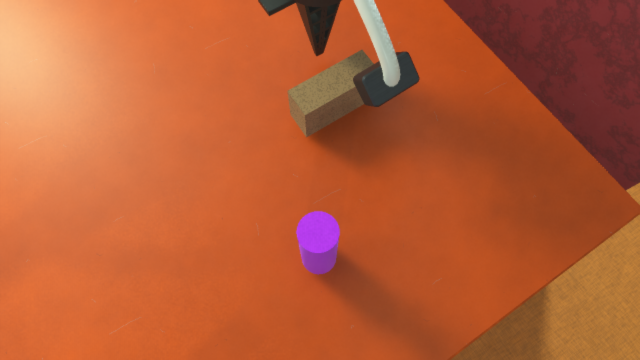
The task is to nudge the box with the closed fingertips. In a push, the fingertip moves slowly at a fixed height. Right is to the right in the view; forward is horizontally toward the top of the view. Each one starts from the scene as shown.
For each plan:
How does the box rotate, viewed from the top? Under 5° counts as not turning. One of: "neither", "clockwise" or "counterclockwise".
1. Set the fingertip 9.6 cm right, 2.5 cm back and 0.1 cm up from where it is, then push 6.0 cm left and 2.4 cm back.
neither
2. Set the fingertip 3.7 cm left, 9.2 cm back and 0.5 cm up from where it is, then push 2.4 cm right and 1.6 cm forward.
neither
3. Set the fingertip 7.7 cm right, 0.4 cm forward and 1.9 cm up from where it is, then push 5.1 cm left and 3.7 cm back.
counterclockwise
